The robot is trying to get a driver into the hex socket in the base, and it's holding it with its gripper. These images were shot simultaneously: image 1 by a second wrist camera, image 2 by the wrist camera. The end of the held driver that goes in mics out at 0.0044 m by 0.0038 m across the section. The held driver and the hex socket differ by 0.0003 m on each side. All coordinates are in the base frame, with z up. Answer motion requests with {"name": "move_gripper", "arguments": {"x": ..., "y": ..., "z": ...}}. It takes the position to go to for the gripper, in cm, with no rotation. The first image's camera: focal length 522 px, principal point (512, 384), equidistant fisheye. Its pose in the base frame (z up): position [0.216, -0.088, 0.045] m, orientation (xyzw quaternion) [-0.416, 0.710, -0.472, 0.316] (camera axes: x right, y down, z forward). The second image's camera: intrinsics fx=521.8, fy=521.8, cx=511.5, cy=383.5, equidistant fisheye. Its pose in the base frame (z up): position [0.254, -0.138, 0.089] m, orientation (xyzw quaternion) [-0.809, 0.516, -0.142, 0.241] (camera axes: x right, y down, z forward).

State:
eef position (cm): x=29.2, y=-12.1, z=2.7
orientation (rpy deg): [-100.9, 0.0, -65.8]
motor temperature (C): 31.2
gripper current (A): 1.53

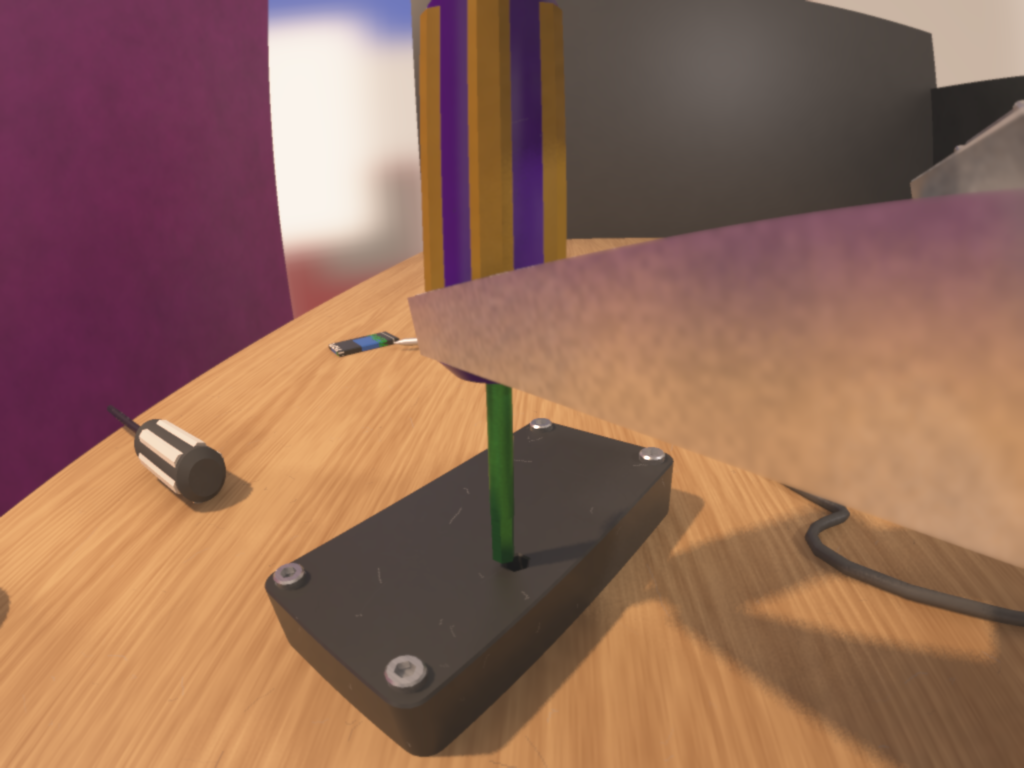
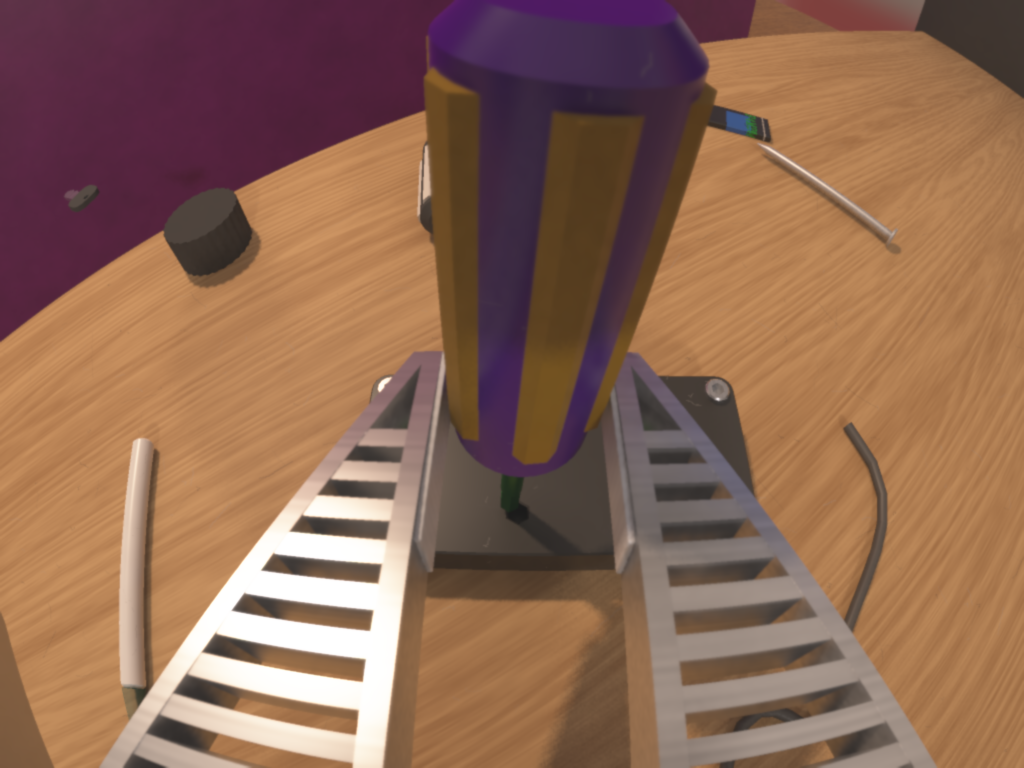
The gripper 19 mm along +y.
{"name": "move_gripper", "arguments": {"x": 29.2, "y": -10.2, "z": 2.7}}
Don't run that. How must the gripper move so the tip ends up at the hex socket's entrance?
{"name": "move_gripper", "arguments": {"x": 29.1, "y": -12.3, "z": 2.5}}
